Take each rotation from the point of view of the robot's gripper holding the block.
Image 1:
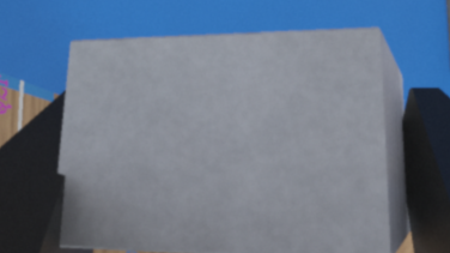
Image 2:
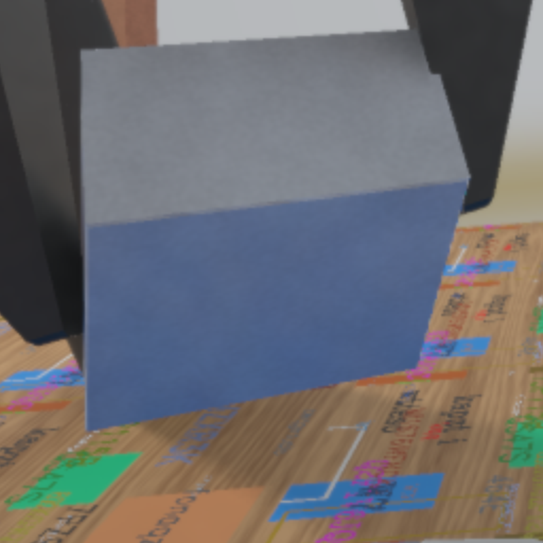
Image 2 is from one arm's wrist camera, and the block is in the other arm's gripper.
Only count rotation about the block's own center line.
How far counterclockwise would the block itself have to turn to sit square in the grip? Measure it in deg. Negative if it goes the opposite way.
-16
